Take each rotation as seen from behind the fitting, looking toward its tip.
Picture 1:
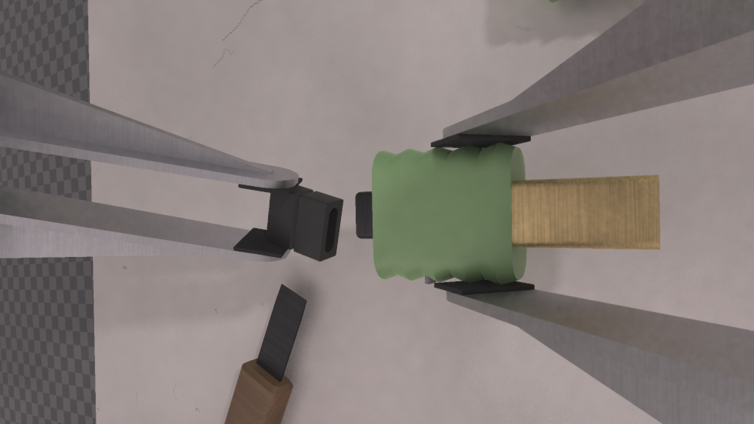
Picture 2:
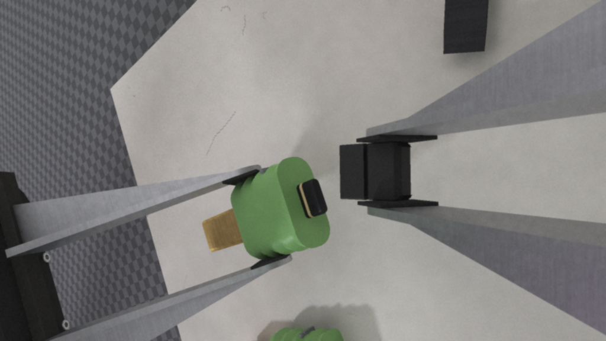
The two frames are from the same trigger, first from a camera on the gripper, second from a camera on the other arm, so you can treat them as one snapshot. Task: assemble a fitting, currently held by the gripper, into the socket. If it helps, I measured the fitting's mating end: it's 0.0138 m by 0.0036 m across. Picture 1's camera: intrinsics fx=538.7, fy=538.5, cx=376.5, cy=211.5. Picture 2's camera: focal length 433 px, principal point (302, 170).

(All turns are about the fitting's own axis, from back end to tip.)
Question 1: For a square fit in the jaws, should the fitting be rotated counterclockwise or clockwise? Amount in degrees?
clockwise, 1 degree
